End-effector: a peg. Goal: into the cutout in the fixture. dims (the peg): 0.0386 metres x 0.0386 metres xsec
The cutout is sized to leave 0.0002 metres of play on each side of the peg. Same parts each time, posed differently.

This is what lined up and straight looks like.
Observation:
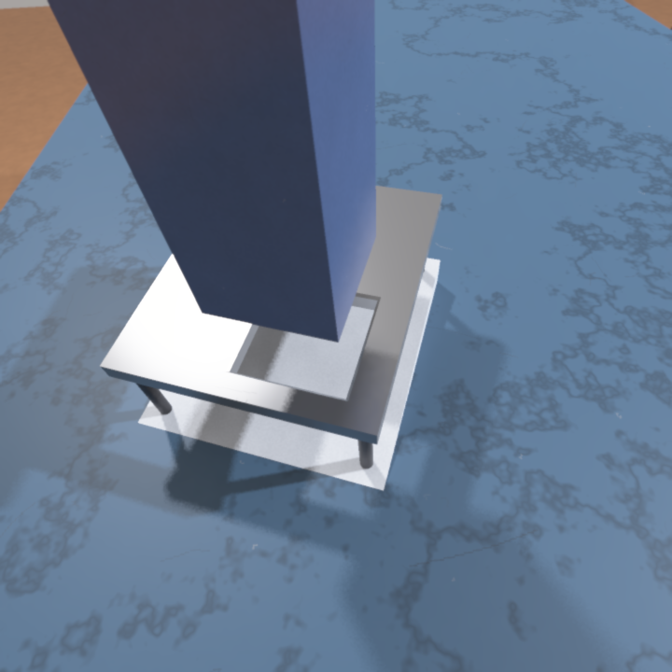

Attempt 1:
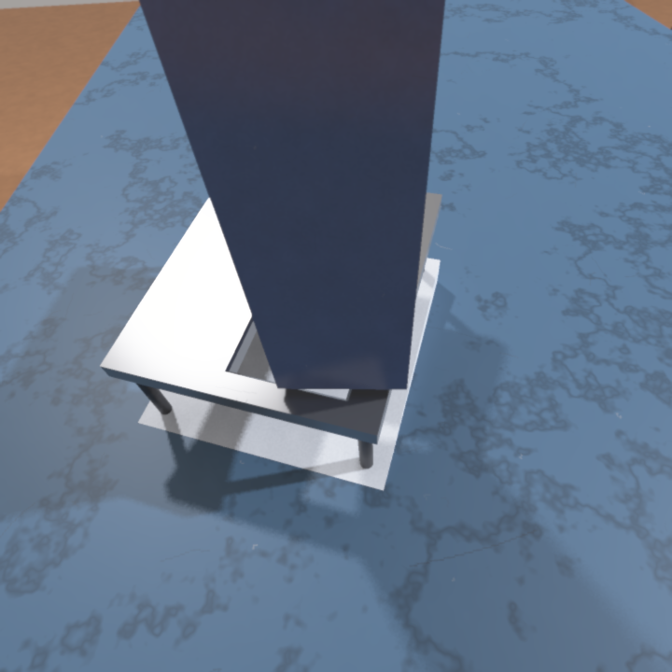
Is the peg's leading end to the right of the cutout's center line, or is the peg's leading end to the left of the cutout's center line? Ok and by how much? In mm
12 mm right
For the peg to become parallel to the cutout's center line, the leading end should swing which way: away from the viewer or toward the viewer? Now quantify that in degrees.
0°
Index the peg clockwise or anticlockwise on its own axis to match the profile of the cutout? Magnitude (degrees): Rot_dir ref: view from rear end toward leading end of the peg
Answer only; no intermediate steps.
14° clockwise
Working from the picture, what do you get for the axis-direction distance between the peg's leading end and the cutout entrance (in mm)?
3

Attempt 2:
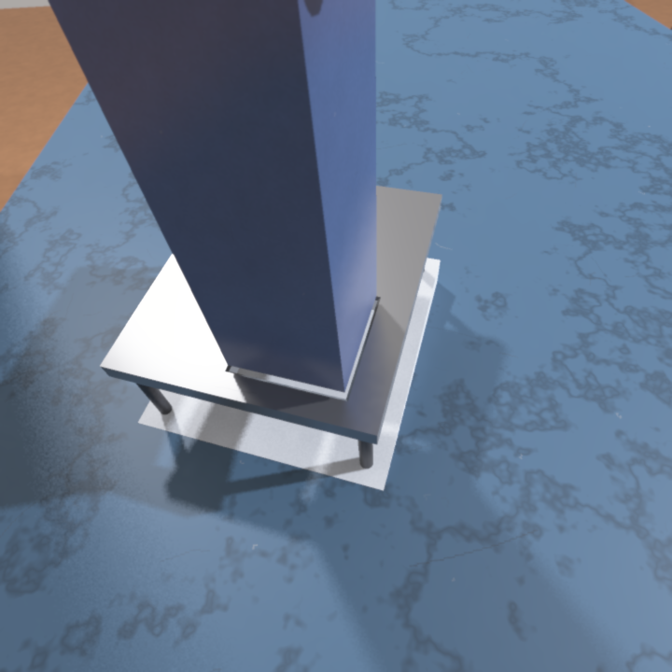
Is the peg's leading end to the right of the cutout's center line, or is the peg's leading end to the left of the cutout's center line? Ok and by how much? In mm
0 mm
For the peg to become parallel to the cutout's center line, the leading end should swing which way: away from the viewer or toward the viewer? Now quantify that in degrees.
0°
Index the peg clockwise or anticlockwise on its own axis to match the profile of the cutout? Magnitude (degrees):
0°
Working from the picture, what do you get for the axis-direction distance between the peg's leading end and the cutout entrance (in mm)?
3

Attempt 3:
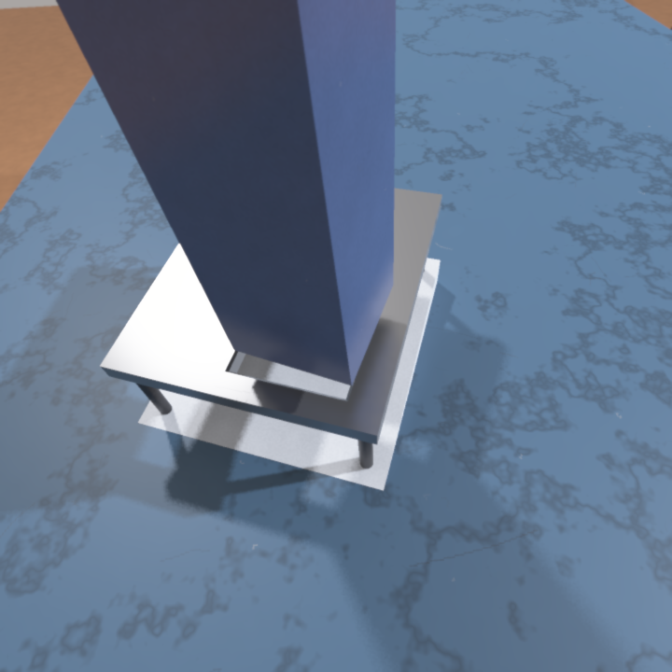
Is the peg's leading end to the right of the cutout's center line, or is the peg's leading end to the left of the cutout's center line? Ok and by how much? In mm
4 mm right
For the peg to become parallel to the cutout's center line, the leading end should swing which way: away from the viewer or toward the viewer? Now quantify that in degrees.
1° toward
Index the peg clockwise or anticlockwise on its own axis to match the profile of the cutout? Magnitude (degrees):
5° anticlockwise
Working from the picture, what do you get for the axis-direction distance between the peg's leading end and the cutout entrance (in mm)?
10

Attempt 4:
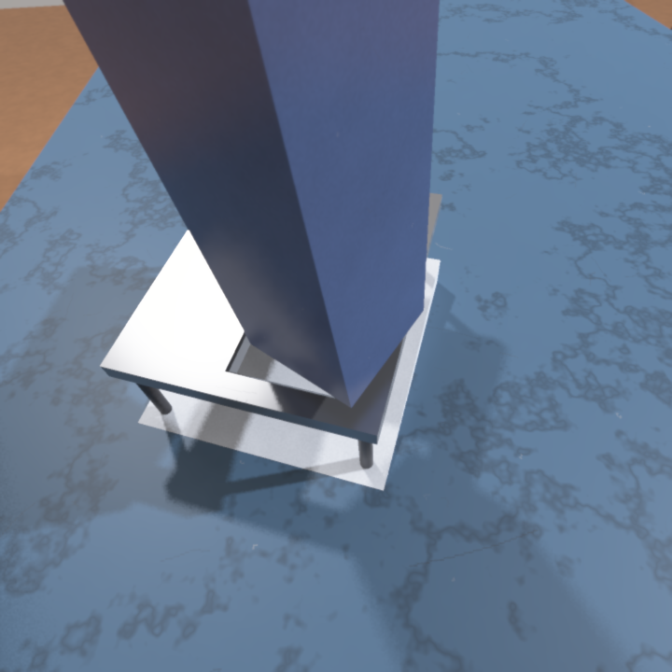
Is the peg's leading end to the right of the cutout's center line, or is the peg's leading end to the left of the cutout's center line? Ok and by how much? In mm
10 mm right
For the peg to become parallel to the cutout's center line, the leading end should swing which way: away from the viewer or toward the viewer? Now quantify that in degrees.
3° toward
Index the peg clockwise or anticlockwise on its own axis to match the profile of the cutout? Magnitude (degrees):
20° anticlockwise
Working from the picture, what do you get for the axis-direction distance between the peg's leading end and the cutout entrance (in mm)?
9

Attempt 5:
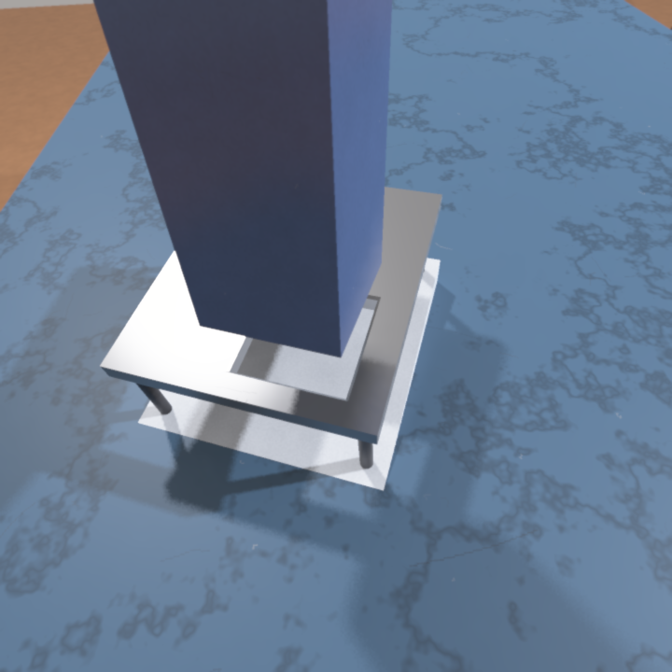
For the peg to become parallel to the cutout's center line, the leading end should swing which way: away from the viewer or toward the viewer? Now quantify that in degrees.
9° away
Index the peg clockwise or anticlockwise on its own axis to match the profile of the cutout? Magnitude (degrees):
1° anticlockwise
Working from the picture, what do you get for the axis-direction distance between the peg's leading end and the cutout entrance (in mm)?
29

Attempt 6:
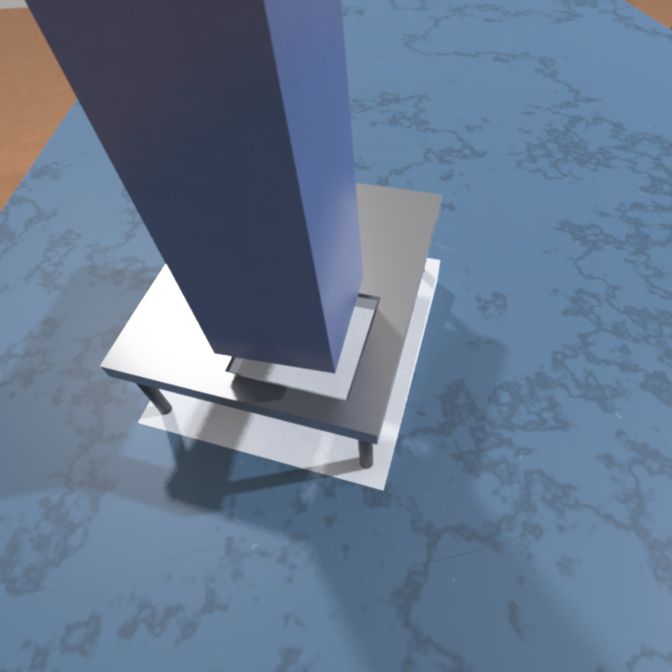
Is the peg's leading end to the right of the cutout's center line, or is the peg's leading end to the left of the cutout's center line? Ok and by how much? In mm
3 mm left
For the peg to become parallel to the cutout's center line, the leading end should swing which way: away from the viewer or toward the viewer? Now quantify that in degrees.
2° away
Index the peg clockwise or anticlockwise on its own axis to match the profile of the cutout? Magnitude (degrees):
3° clockwise
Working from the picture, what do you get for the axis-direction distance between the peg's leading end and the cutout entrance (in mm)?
8
